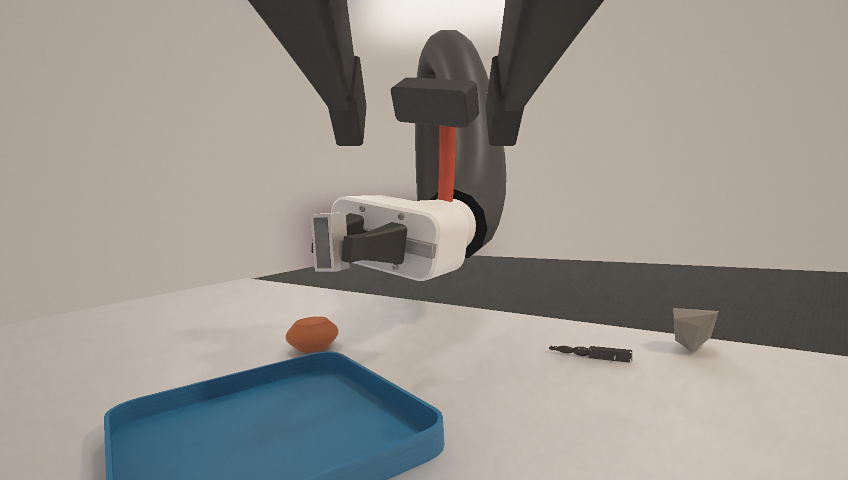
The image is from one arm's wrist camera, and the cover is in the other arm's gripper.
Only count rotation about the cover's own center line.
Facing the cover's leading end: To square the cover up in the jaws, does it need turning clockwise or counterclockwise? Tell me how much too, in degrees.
clockwise, 12°
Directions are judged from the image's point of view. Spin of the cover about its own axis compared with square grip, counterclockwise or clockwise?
counterclockwise
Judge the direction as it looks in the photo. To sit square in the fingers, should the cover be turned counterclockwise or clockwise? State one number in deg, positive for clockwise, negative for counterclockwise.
12
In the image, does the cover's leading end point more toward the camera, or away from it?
toward
